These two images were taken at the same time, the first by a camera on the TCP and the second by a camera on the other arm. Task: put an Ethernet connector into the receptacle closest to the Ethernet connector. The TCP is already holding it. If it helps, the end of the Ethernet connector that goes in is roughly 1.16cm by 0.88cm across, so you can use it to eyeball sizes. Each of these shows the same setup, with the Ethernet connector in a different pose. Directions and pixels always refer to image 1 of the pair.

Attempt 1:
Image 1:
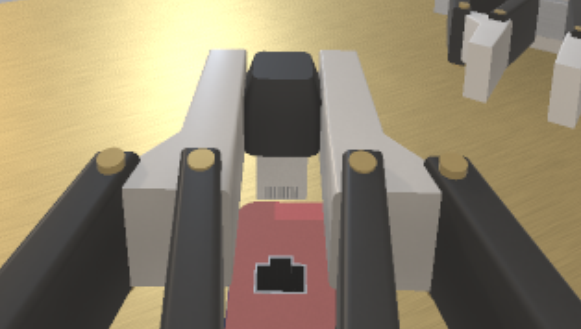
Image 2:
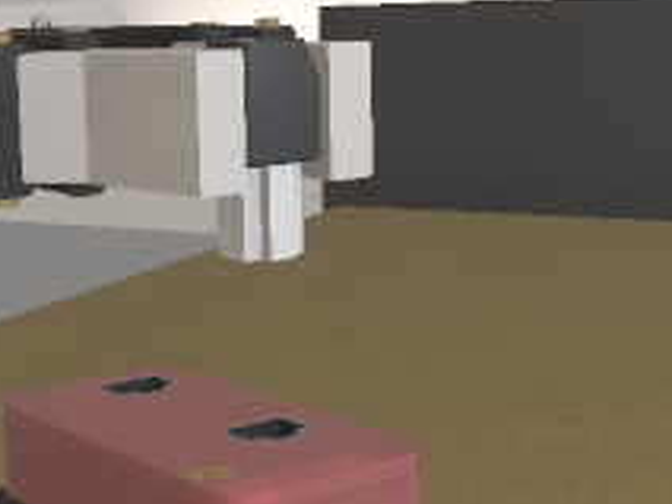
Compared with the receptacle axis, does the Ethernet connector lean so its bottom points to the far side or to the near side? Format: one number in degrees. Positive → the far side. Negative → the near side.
0

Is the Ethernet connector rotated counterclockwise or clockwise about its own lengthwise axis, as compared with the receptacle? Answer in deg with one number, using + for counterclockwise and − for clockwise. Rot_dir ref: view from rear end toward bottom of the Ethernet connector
0

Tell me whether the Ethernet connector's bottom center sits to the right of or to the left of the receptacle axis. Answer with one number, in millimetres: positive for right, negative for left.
0

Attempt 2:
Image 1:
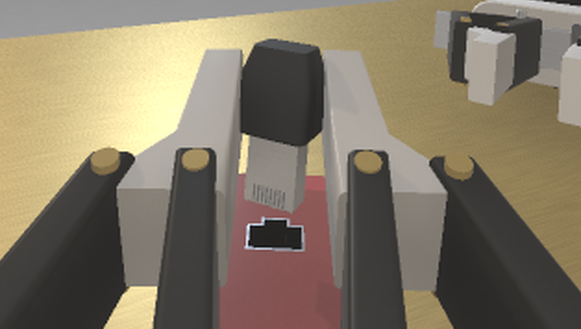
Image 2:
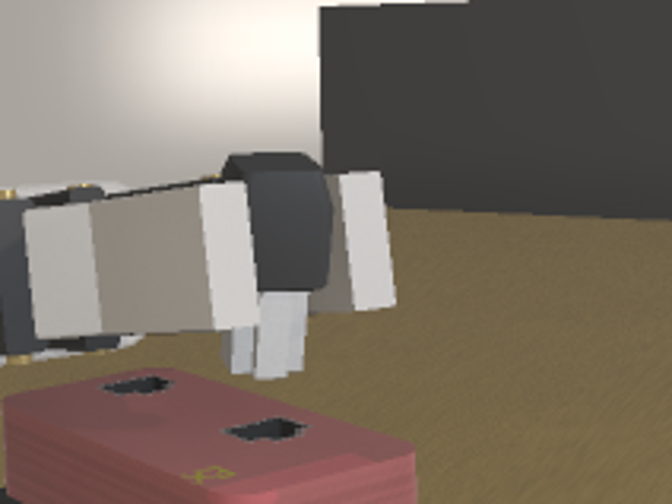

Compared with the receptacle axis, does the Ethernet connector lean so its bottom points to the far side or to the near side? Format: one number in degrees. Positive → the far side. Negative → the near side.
-11

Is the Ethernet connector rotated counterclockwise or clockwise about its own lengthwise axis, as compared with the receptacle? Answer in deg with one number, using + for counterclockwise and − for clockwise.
-24

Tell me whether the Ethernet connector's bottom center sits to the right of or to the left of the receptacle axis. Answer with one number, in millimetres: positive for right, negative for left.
-1
